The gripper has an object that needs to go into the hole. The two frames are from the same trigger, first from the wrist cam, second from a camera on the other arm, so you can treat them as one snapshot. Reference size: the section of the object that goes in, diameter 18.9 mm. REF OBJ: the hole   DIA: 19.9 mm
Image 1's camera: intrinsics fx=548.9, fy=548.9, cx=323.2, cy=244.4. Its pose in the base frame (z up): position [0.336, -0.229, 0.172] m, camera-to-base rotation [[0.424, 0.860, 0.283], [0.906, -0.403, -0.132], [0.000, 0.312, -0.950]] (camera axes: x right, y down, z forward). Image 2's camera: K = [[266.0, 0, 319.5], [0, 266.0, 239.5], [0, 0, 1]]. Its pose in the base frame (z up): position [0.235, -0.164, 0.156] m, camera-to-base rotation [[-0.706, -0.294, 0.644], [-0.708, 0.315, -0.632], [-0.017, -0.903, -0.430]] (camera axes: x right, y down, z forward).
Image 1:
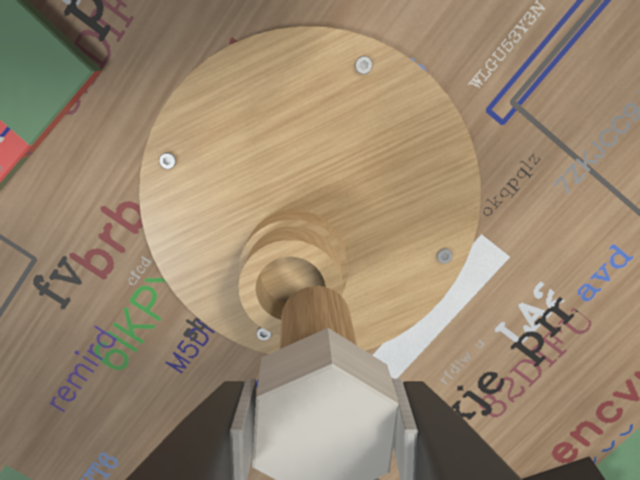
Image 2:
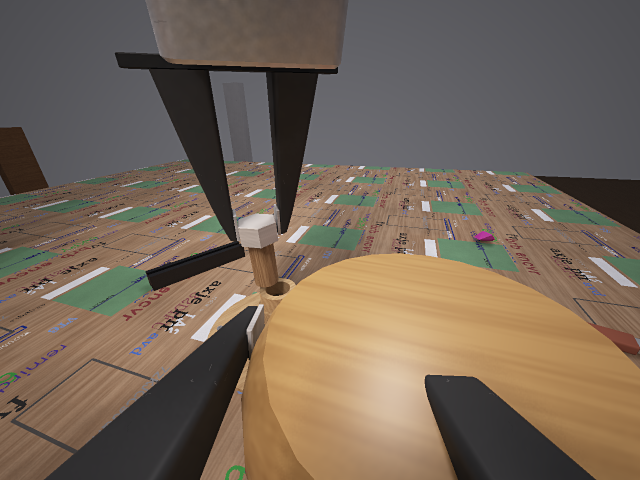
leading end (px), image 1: [316, 317]
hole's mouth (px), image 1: [290, 289]
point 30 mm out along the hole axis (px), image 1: [283, 340]
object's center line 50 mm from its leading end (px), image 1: [324, 429]
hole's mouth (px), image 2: [277, 288]
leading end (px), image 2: [267, 280]
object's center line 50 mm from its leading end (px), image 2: [257, 223]
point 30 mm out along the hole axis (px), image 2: [274, 255]
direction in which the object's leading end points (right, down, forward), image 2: [0.05, 0.89, 0.46]
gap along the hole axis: 5.9 mm
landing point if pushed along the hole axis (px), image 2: [267, 286]
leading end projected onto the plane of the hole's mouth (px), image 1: [316, 308]
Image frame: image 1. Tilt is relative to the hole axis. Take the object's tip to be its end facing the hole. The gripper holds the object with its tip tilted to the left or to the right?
The tip is tilted to the left.
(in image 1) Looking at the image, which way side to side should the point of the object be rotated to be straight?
Right
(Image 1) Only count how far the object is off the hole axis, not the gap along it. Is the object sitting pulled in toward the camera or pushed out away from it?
Pushed out away from the camera, 5.2 mm.
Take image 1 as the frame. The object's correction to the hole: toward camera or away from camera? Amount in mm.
Toward camera, 5.2 mm.
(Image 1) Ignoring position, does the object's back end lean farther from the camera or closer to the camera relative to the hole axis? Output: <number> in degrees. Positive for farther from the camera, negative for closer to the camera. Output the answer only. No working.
-1
